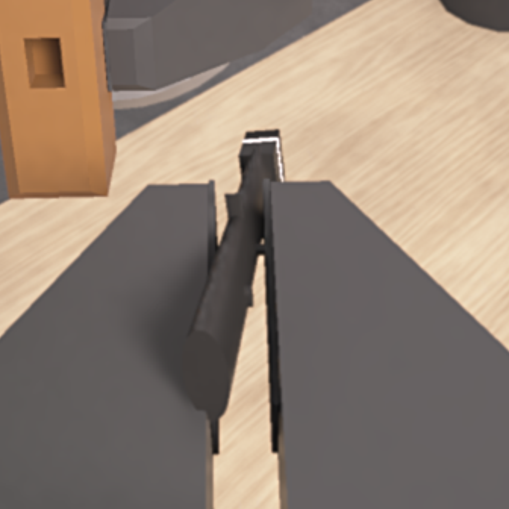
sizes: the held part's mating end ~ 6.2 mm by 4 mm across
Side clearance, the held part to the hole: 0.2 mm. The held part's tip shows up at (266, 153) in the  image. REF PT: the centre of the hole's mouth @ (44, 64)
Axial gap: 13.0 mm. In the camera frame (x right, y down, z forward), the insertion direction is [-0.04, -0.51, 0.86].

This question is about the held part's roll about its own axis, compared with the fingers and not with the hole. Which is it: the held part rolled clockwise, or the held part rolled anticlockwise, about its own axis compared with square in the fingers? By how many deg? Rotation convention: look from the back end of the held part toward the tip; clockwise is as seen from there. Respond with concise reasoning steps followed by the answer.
Across its tip, its midline runs from (249, 154) to (282, 152)
Square in the fingers, that would run from (249, 153) to (282, 154)
So it's rolled about 6° anticlockwise
Final answer: anticlockwise, 6 deg
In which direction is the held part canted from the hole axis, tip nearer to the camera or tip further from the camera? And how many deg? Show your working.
If it were straight, the held part would be seen about 26° from end-on
It's seen about 23° from end-on
Its back end leans 26 - 23 = 3° nearer to the camera, so its tip points further from the camera
Final answer: further, 3 deg
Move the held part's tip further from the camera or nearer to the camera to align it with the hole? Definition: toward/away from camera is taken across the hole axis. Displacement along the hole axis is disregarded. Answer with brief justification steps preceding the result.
Tip at (266, 153), hole at (44, 64)
Gap along the axis ≈ 13.0 mm
Pushed straight in, it lands at (262, 108)
Its miss has a component of 10.3 px further from the camera
Scale that way ≈ 7.35 px/mm
Offset = 10.3 / 7.35 = 1.4 mm
Final answer: nearer
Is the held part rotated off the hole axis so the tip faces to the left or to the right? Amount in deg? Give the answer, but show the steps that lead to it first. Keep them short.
Tip at (266, 153)
30 mm back along its center line: (233, 273)
If it were straight, that would be at (276, 294)
The difference has a component of 45.5 px to the left
At about 10.58 px/mm, that's 45.5 / 10.58 = 4.3 mm
Its back end leans asin(4.3 / 30) = 8° that way, so its tip points to the right
Final answer: right, 8 deg
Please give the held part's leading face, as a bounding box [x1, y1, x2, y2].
[246, 127, 285, 179]
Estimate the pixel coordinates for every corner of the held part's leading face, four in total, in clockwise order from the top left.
(246, 130), (279, 127), (285, 176), (252, 179)
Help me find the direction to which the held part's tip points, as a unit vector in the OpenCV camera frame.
[0.09, -0.44, 0.89]
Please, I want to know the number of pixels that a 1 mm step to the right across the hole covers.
8.2
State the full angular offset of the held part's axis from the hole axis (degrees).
9 deg
